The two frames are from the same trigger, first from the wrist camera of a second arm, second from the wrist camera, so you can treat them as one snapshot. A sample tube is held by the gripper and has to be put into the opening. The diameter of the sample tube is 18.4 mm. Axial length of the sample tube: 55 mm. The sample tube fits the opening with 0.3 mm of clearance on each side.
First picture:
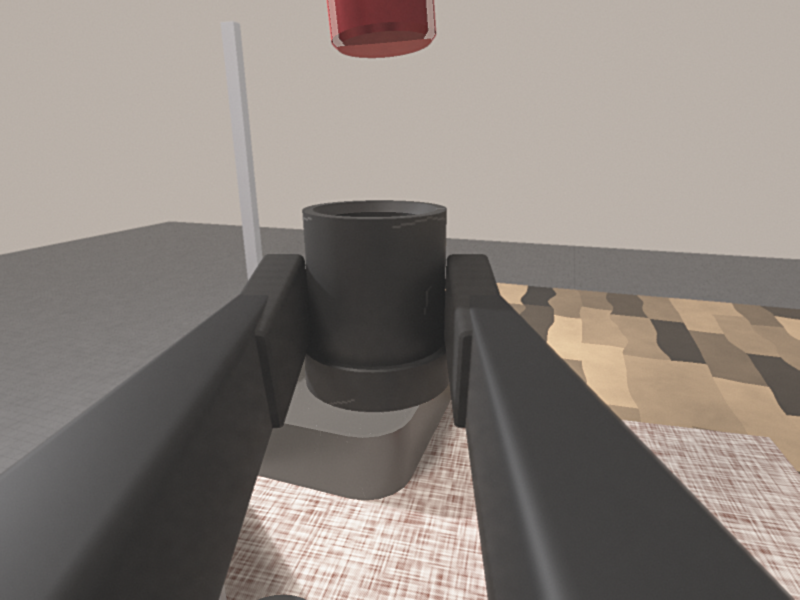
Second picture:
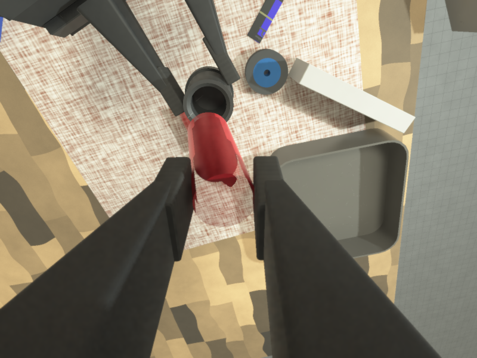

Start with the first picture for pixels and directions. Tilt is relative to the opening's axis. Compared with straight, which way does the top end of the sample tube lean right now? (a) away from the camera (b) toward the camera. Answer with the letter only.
a
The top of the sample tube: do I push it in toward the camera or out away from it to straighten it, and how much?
In toward the camera, 4 degrees
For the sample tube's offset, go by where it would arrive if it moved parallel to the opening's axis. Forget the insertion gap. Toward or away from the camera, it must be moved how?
Toward the camera
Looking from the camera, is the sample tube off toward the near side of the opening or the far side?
Far side
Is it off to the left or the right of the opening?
right
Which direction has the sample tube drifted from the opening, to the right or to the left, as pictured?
It has drifted to the right.
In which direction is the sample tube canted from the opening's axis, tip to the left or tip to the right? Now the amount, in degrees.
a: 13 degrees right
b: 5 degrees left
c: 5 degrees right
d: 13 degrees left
c
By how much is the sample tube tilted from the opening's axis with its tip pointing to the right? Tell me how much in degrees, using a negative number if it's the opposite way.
5
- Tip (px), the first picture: [384, 45]
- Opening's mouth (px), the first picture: [375, 208]
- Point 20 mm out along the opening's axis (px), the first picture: [372, 91]
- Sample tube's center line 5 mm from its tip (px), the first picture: [381, 14]
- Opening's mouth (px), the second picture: [208, 105]
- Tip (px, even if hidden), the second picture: [208, 131]
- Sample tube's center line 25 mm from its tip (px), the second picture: [214, 155]
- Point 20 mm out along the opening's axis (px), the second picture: [207, 116]
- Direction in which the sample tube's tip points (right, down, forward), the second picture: [-0.20, -0.49, 0.85]
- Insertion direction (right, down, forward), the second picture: [-0.09, -0.48, 0.87]
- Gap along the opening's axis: 27.7 mm
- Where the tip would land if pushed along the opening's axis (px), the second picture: [209, 113]
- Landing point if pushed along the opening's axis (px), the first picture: [386, 205]
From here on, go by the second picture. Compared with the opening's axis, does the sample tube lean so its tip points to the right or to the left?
Left
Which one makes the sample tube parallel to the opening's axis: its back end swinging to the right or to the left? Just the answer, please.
Left
